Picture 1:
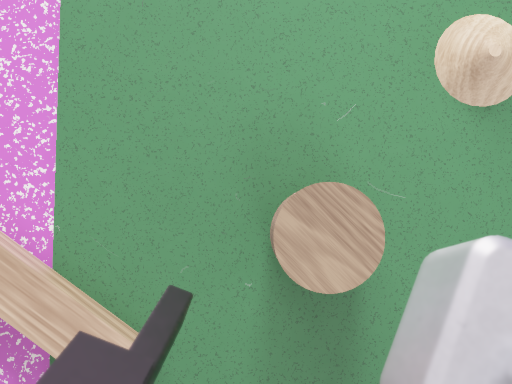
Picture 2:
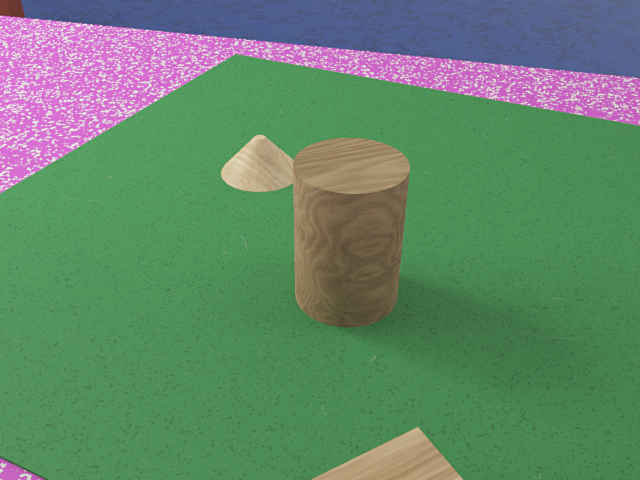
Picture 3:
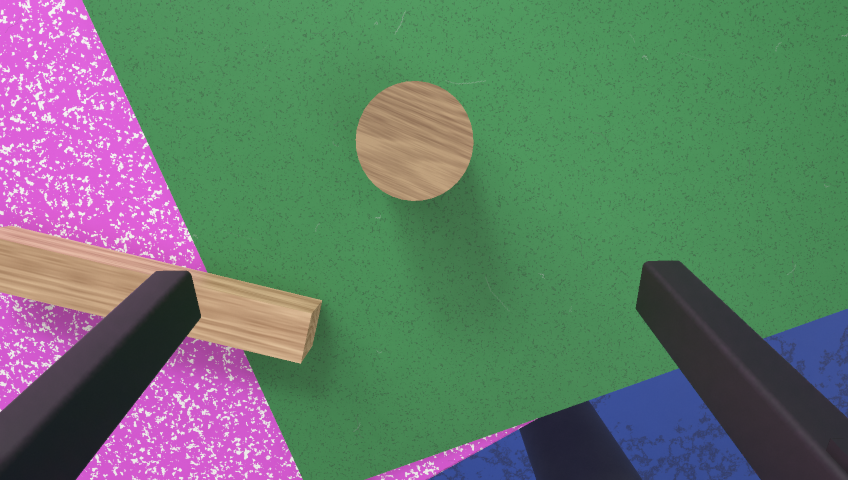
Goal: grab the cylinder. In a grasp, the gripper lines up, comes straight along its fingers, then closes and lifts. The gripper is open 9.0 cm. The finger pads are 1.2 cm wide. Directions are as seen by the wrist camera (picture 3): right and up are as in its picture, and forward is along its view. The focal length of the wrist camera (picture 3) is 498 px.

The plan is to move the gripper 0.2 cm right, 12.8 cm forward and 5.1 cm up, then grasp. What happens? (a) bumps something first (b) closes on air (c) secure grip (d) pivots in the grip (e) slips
c

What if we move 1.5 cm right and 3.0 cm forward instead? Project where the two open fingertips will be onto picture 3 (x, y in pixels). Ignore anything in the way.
(303, 281) and (644, 274)

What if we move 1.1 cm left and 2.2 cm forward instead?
(194, 283) and (555, 276)

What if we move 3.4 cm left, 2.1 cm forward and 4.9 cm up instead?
(97, 87) and (460, 78)

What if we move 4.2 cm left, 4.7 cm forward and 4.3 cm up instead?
(131, 132) and (429, 125)

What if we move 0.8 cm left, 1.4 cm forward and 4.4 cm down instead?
(193, 475) and (578, 469)

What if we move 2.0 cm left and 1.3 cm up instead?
(103, 232) and (540, 222)

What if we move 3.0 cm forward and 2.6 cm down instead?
(249, 378) and (588, 373)
